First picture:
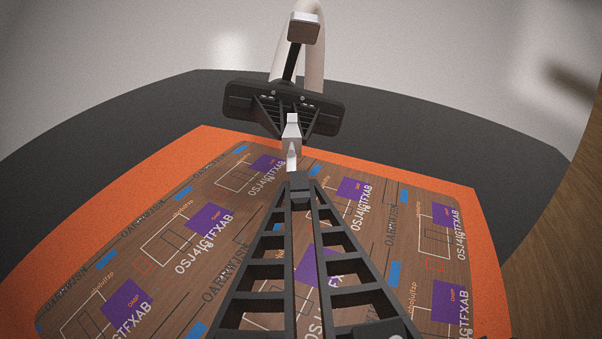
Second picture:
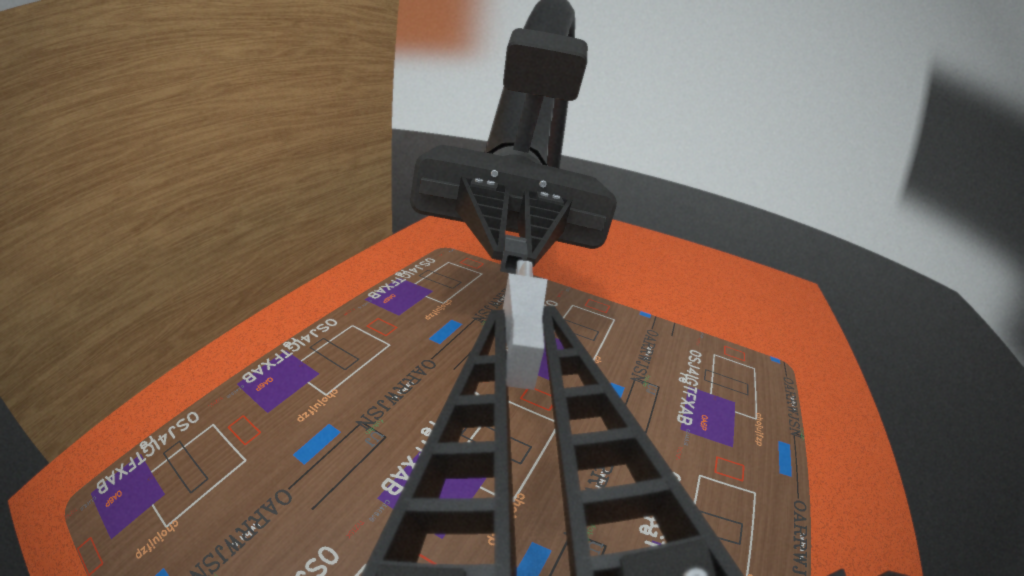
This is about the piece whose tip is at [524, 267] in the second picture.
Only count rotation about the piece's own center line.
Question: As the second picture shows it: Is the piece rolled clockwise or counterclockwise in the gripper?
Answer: Clockwise
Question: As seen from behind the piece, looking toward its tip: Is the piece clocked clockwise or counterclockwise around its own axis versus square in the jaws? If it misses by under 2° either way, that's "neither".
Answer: Clockwise
